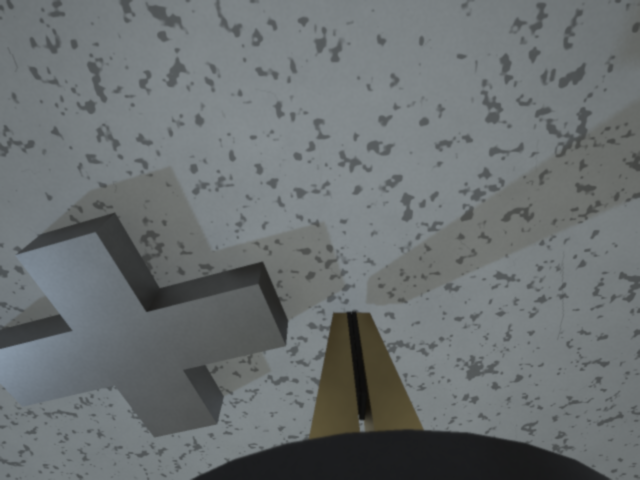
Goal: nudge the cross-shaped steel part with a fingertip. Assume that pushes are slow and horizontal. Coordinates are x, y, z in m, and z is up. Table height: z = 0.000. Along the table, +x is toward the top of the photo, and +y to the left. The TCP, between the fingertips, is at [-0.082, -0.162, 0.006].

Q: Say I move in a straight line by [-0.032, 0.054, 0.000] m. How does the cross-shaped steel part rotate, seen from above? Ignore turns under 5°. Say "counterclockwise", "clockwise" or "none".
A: clockwise

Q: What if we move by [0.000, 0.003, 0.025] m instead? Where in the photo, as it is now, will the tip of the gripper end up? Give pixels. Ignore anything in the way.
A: [347, 396]
